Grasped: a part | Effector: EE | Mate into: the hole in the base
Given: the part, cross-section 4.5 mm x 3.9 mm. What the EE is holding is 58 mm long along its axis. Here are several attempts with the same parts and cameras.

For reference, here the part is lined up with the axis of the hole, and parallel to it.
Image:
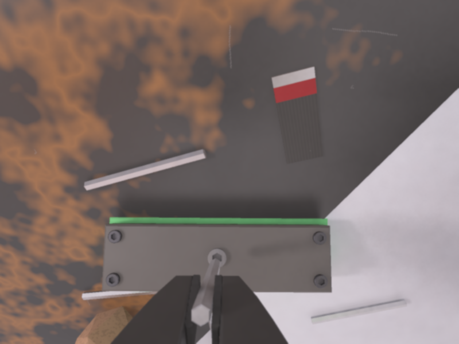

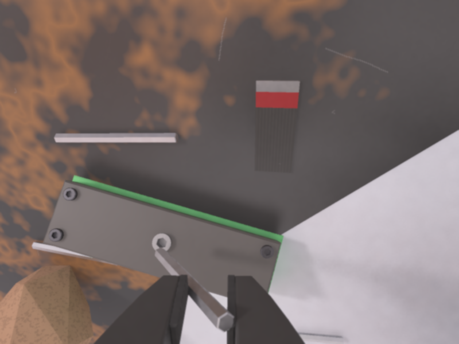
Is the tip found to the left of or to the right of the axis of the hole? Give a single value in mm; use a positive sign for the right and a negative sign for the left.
3
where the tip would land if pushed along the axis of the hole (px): (168, 247)
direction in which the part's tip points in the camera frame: [-0.46, -0.04, 0.89]
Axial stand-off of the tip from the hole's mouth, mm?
Unclear from nearly end-on: probably 13 to 28 mm. A look from the side would settle it.

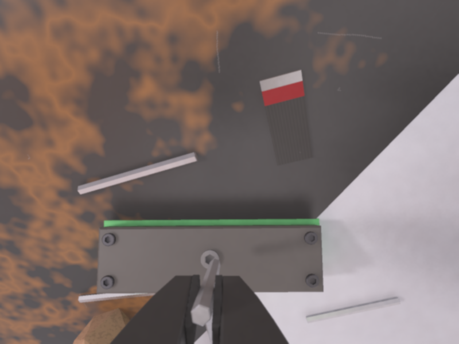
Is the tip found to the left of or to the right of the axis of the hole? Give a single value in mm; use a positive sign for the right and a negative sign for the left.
3
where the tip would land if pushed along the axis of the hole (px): (216, 257)
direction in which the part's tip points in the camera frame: [0.00, 0.10, 0.99]
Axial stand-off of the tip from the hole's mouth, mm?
Unclear from nearly end-on: probably 12 to 27 mm. A look from the side would settle it.

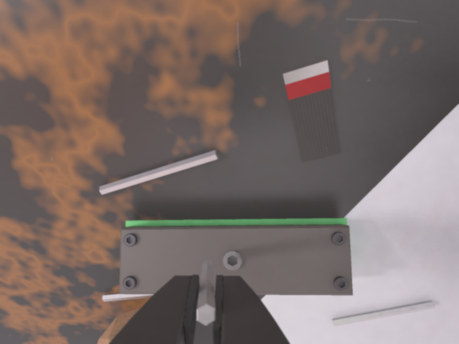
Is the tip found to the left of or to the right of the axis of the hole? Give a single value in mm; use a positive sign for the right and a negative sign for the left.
-9
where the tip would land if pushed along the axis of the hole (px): (211, 259)
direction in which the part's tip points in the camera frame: [-0.07, 0.11, 0.99]
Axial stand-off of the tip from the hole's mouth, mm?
Unclear from nearly end-on: probably 9 to 23 mm. A look from the side would settle it.

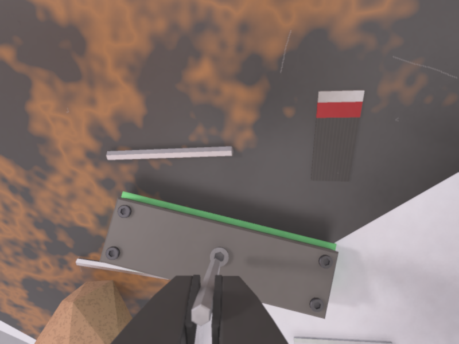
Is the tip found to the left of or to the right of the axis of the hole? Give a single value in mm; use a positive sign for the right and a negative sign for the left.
-1
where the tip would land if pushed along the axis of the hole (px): (216, 258)
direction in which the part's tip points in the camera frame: [0.00, 0.10, 0.99]
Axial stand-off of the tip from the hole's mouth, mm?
Unclear from nearly end-on: probably 8 to 23 mm. A look from the side would settle it.
